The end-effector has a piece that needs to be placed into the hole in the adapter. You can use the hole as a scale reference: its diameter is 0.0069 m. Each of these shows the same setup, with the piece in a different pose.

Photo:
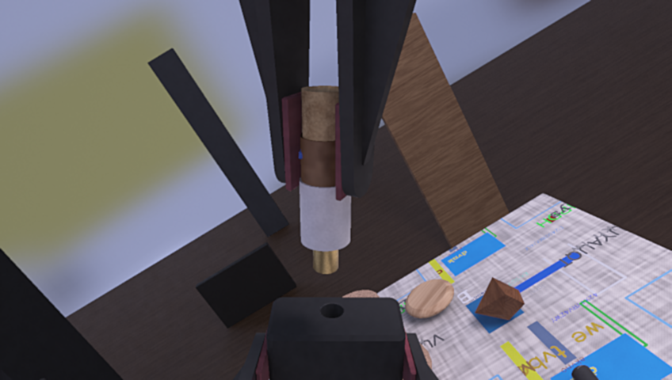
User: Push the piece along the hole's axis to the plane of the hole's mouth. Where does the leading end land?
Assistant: (326, 328)
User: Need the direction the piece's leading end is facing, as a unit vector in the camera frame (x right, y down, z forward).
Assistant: [0.00, 0.93, 0.36]

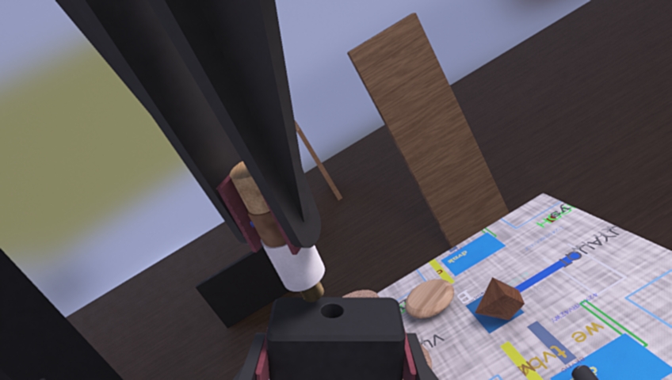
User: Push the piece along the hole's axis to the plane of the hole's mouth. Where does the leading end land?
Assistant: (314, 304)
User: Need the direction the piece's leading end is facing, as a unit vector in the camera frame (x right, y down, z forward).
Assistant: [0.32, 0.80, 0.51]

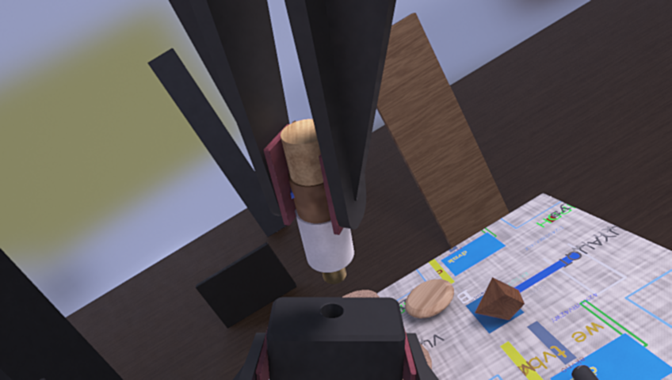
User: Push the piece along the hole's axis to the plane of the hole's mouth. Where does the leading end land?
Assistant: (334, 317)
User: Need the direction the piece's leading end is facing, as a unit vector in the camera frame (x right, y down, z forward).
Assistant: [0.14, 0.79, 0.60]

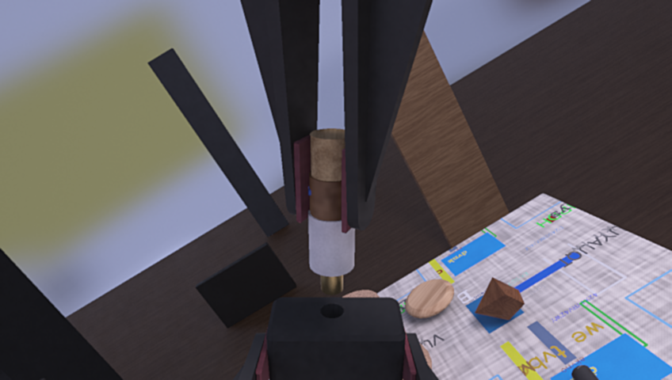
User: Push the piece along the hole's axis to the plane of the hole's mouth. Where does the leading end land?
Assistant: (332, 310)
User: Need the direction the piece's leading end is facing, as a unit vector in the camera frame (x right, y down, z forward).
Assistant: [0.00, 0.92, 0.38]

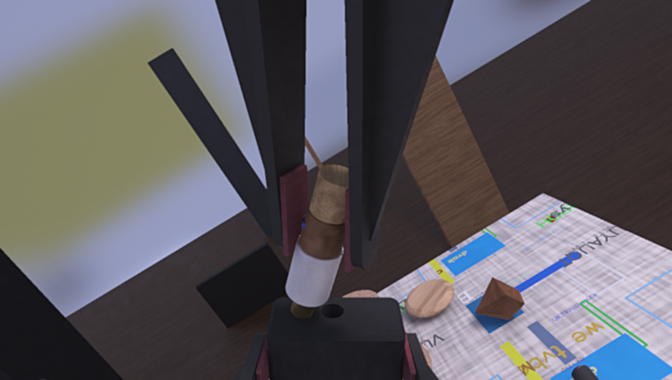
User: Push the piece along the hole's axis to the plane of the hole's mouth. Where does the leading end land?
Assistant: (301, 313)
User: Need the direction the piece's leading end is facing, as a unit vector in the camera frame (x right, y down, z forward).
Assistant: [-0.24, 0.84, 0.49]

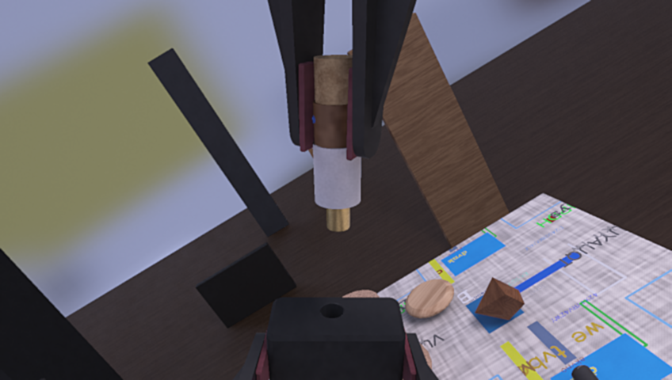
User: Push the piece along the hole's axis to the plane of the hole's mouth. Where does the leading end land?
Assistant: (338, 302)
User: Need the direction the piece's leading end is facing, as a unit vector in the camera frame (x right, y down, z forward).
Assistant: [0.02, 0.93, 0.37]

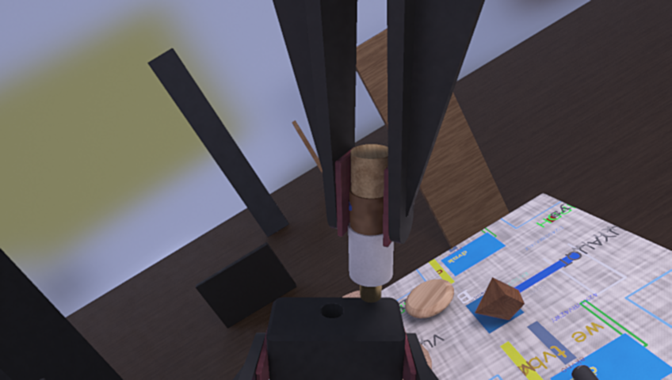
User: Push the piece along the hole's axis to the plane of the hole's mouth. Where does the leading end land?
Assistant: (370, 303)
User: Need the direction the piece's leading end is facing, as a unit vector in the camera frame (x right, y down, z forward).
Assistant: [0.03, 0.90, 0.43]

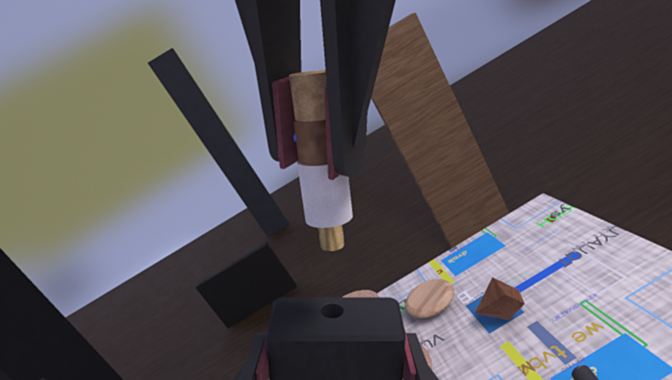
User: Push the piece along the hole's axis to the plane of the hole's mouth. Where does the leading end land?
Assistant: (332, 313)
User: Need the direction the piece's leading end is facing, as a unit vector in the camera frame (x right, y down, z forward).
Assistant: [0.11, 0.94, 0.33]
